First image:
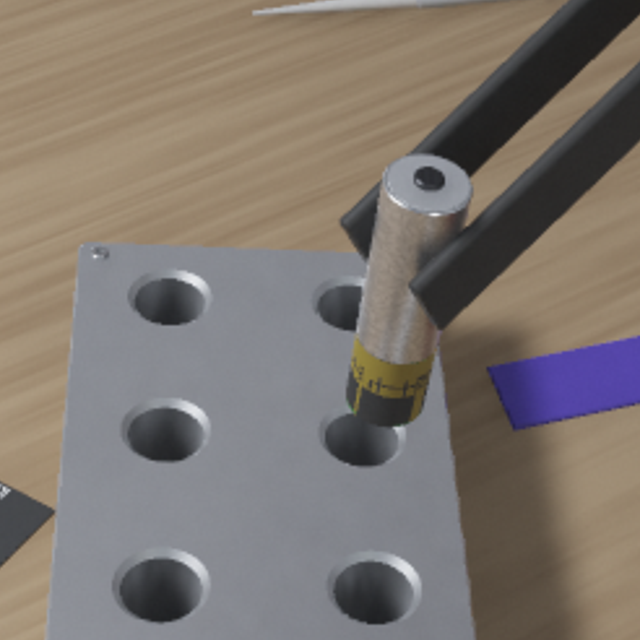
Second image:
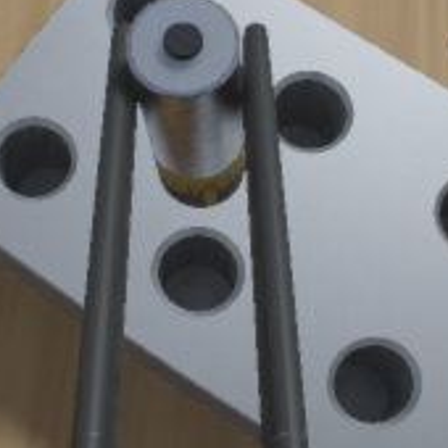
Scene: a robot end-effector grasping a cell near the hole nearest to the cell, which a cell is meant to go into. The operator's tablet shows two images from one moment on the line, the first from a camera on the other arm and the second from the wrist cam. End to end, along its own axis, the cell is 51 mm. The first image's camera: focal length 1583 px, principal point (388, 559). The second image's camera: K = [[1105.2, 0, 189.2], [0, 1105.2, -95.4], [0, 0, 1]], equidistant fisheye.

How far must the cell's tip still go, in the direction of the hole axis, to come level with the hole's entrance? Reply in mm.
58.5 mm
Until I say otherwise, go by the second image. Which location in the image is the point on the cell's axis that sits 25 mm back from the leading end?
(193, 114)
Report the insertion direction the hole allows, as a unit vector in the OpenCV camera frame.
[0.00, 0.52, 0.85]
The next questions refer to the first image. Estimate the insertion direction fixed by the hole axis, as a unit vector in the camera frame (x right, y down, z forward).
[-0.11, 0.63, 0.77]
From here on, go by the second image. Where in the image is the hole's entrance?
(198, 271)
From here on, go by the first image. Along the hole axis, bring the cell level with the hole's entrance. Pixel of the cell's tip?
(355, 597)
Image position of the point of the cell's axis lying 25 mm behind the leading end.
(404, 298)
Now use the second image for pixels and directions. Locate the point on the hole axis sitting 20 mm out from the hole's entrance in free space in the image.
(198, 249)
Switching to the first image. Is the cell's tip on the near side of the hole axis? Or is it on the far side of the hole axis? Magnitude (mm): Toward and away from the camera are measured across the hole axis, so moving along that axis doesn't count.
3.3 mm to the near side
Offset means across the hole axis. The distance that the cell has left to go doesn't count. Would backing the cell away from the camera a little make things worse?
No
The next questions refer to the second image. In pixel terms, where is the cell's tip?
(201, 167)
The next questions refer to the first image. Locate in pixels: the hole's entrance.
(374, 587)
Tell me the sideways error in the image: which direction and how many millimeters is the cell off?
Left, 3.6 mm
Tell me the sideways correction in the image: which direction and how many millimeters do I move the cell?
Right, 3.6 mm
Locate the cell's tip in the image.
(384, 399)
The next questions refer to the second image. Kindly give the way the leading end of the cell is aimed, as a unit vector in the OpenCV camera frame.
[0.05, 0.52, 0.85]
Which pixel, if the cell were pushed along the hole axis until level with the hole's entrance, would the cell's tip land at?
(198, 249)
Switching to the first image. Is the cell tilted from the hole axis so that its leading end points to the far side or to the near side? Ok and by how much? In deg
2° to the far side
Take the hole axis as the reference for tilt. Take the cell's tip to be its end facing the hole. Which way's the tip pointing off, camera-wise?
Away from the camera.
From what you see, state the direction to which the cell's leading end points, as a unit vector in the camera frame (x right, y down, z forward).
[-0.14, 0.59, 0.79]
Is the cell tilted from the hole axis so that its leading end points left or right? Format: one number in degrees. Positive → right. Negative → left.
-2
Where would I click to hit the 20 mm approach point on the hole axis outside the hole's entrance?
(384, 526)
